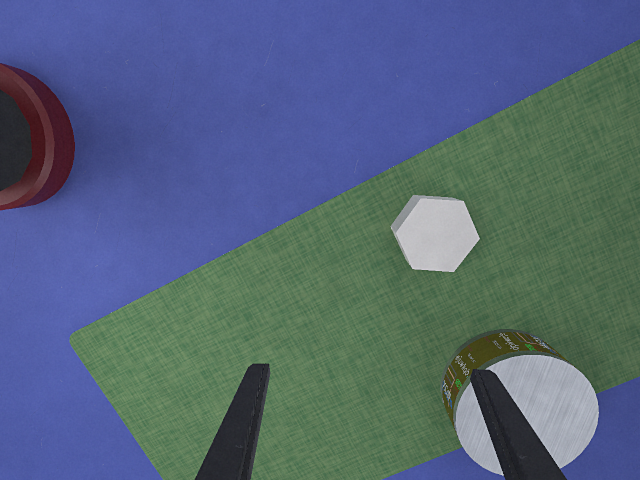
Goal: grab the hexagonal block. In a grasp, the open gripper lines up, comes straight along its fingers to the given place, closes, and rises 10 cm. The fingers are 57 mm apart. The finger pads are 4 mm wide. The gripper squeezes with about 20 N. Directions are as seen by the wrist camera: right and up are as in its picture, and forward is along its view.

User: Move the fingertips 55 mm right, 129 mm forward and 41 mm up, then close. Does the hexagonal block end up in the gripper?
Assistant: Yes
